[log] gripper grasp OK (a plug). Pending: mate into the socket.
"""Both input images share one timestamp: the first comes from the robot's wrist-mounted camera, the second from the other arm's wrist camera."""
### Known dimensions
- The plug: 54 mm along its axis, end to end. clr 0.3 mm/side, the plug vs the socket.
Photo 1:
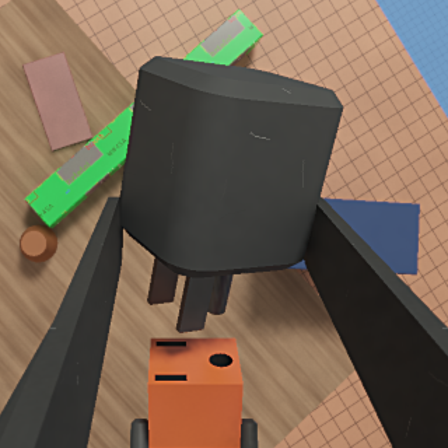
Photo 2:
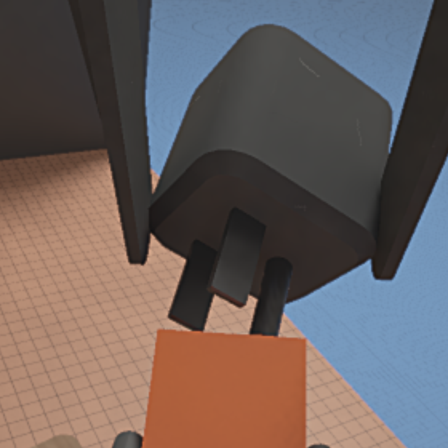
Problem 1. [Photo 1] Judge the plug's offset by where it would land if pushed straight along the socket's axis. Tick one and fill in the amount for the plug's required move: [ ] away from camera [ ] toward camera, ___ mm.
Toward camera, 6.1 mm
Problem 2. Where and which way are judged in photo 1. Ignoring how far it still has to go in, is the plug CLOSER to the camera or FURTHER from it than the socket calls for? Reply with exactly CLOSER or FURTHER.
FURTHER
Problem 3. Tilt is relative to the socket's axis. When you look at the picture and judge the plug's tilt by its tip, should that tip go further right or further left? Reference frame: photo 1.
The tip should go further right.
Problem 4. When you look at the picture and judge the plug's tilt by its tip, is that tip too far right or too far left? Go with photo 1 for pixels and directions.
The tip is too far left.
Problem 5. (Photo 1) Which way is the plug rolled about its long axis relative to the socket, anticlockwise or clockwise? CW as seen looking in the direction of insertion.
anticlockwise
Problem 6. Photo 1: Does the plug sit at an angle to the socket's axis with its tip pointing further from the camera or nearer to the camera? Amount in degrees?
3° nearer
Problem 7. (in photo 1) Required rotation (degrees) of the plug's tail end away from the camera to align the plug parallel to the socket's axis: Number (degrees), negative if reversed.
-3
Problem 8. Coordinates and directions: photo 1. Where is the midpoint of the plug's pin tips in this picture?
(193, 313)
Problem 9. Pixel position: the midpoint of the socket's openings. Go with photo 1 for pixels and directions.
(194, 360)
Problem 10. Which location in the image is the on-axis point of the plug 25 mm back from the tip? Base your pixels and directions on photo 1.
(214, 209)
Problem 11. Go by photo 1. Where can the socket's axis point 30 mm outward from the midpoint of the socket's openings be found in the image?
(196, 235)
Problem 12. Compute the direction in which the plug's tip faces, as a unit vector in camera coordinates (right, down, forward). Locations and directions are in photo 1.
[-0.17, 0.93, 0.32]
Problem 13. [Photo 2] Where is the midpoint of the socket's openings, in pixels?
(229, 360)
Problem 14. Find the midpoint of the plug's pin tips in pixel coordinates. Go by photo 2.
(231, 327)
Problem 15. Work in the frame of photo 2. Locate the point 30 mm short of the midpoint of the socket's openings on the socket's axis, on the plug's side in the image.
(240, 194)
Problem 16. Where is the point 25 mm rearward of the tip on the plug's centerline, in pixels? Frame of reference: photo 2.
(262, 208)
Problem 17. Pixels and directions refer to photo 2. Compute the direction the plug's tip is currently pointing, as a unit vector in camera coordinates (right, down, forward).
[-0.23, 0.78, -0.58]
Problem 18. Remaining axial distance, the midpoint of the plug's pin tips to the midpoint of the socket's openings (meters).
0.0081 m
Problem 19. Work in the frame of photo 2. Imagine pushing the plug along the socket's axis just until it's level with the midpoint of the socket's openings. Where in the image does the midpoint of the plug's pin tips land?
(228, 376)
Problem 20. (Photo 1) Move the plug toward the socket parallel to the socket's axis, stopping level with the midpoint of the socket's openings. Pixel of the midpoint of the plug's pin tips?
(193, 344)
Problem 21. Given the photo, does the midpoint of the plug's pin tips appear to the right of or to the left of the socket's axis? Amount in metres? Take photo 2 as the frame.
0.0001 m left
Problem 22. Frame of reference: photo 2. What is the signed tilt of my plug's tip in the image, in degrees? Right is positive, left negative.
-10°
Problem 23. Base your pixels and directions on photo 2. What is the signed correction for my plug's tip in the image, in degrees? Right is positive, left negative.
10°
